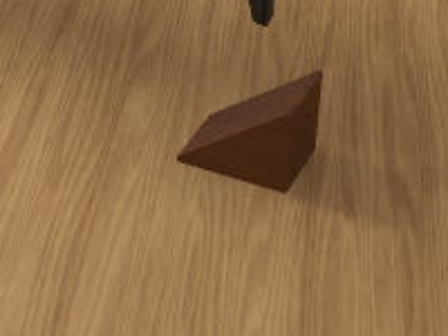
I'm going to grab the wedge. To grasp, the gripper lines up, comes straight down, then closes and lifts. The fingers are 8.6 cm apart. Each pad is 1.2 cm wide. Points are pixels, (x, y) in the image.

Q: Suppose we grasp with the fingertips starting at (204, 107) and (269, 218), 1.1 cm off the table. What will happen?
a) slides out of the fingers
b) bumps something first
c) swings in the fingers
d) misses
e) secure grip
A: a
